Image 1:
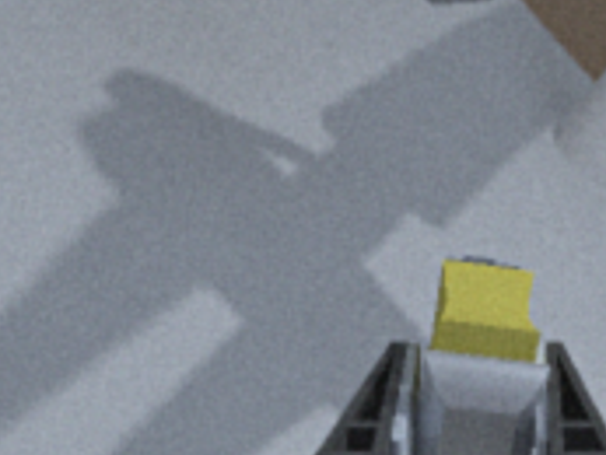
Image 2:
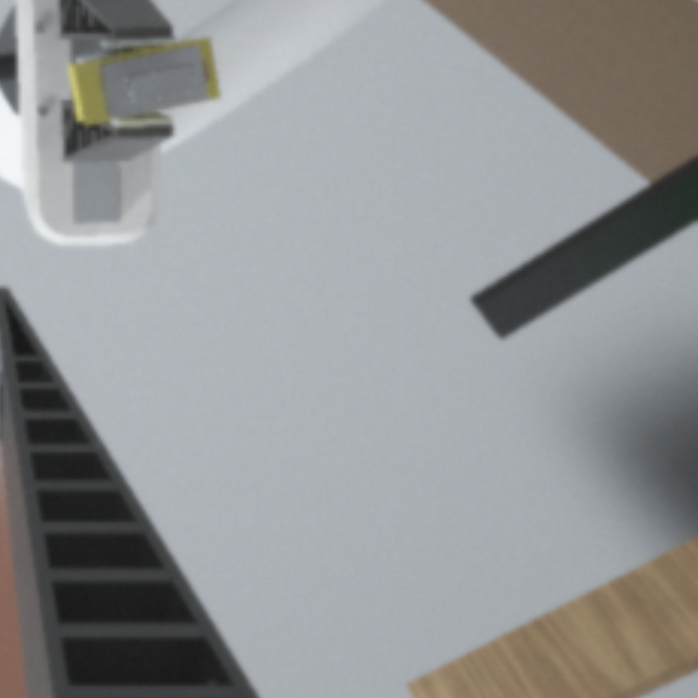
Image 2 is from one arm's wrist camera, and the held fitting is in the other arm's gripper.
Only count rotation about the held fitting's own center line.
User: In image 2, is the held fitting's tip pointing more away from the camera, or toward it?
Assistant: Toward
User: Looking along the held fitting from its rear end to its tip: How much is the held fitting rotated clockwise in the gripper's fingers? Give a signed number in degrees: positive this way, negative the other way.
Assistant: 9.3
